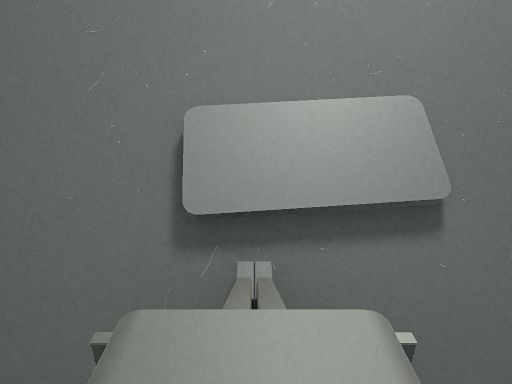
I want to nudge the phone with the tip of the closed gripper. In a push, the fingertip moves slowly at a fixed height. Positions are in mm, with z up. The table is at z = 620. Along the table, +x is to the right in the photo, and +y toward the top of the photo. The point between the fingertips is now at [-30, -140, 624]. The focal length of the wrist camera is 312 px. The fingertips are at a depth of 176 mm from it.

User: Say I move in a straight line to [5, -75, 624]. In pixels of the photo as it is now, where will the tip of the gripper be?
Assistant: [307, 164]

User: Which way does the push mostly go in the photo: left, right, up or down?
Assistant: up

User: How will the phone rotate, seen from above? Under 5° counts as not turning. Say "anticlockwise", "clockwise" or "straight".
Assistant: straight
